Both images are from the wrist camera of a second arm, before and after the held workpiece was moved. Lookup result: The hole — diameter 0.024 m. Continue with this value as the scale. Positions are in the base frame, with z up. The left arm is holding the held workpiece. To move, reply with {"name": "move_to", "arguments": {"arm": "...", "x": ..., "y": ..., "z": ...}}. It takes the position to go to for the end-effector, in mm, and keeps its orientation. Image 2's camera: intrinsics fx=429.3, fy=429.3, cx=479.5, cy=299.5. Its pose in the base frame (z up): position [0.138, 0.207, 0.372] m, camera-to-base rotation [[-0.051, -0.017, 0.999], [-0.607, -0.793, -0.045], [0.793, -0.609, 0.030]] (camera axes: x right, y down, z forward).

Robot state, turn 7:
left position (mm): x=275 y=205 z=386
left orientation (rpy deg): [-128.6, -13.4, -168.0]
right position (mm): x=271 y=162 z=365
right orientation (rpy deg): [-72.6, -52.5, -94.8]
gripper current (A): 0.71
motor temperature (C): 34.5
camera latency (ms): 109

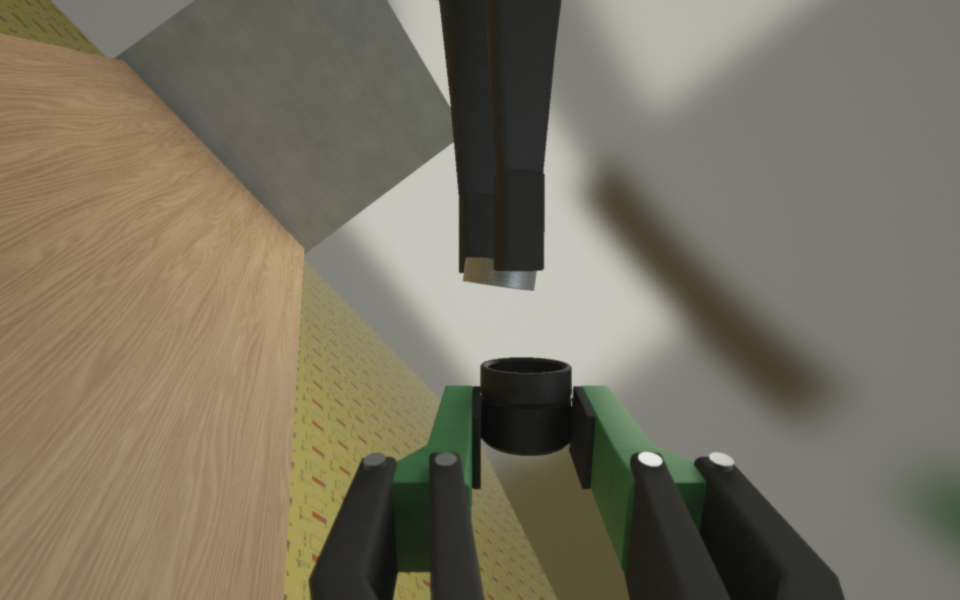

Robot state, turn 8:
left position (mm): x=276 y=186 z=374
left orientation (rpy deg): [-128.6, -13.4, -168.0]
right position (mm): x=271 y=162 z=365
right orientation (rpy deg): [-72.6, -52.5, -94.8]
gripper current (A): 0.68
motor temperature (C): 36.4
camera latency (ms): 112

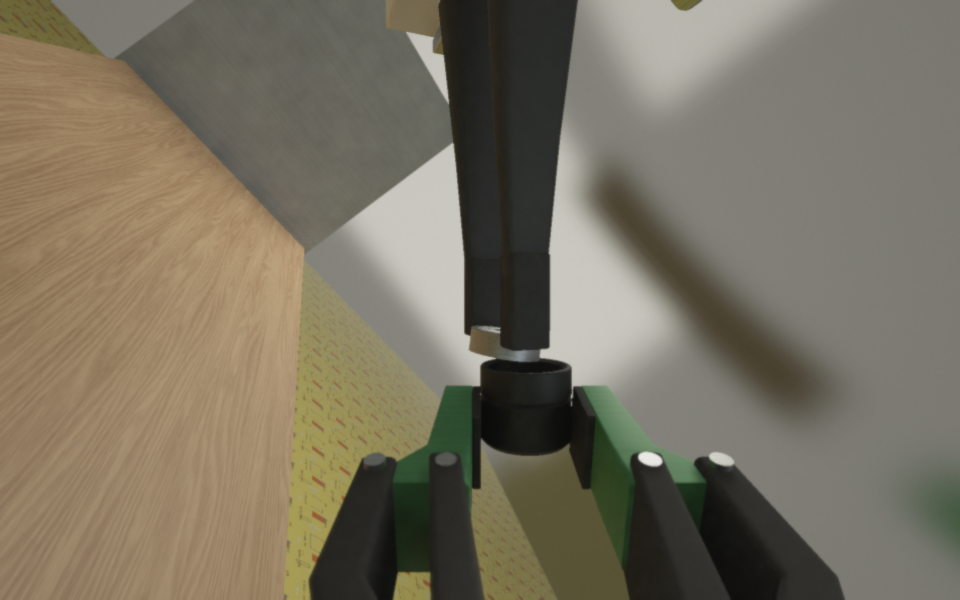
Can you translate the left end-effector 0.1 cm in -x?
{"name": "move_to", "arguments": {"arm": "left", "x": 275, "y": 186, "z": 374}}
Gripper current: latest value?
0.68 A
